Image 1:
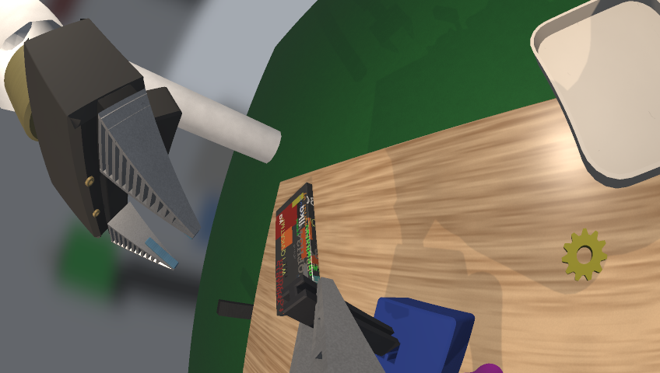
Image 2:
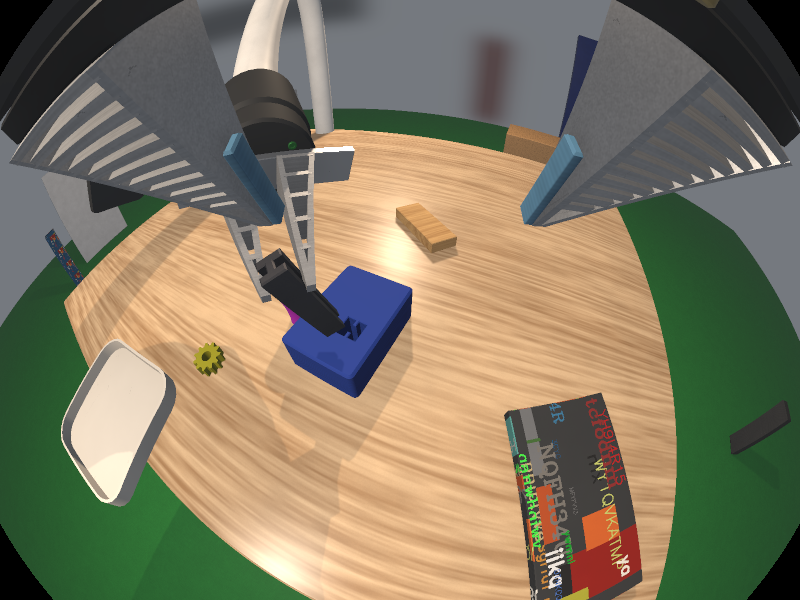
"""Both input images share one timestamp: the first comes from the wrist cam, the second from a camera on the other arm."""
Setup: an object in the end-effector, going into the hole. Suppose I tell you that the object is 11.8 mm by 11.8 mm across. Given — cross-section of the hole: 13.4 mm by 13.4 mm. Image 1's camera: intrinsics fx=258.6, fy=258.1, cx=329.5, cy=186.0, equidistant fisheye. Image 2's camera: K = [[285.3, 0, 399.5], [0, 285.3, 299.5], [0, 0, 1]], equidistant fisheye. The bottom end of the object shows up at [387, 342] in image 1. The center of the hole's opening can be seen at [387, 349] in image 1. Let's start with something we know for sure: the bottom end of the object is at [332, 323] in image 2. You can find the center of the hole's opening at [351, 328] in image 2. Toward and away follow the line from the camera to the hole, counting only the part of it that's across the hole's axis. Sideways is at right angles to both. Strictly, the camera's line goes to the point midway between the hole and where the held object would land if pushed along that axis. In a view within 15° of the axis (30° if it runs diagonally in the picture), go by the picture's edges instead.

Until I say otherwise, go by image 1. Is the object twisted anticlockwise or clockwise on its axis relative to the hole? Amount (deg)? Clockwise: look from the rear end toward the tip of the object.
34° clockwise

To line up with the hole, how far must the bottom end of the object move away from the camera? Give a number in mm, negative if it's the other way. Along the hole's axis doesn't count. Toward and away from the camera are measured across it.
9.4

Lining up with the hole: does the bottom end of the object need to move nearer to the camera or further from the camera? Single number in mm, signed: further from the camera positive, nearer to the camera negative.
9.4

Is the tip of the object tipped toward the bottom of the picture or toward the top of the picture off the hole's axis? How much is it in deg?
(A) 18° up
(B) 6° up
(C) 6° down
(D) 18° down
D

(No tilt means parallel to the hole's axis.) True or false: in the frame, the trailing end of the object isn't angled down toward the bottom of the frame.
True

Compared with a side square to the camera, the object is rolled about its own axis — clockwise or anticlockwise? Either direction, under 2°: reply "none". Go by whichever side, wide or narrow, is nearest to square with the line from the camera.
Clockwise

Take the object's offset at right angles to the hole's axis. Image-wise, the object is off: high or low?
High

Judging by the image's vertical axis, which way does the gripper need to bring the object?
Down

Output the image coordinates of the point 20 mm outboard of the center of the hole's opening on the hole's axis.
[363, 354]

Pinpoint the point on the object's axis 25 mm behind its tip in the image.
[359, 329]

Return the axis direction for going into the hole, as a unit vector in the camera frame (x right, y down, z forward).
[0.78, 0.32, 0.54]

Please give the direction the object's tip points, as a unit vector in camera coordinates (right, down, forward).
[0.65, 0.63, 0.42]

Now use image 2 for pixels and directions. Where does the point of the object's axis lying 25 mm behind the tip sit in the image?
[314, 307]

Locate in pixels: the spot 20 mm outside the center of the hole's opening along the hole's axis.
[347, 306]

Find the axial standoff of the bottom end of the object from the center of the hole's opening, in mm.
10.6

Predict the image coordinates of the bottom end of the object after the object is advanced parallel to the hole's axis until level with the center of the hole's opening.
[335, 334]

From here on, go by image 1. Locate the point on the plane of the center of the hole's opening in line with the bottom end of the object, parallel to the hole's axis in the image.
[399, 340]
